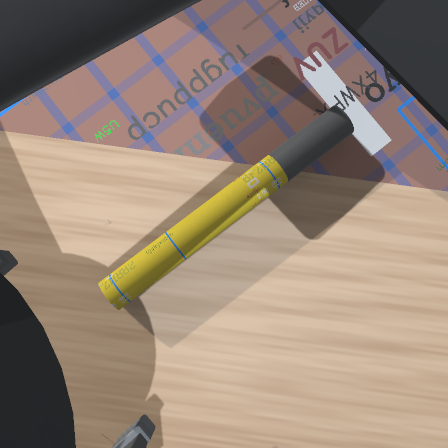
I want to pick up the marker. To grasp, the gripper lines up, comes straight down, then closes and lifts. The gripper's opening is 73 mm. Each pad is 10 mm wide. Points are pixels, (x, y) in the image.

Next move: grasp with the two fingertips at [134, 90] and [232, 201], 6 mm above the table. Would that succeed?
No.
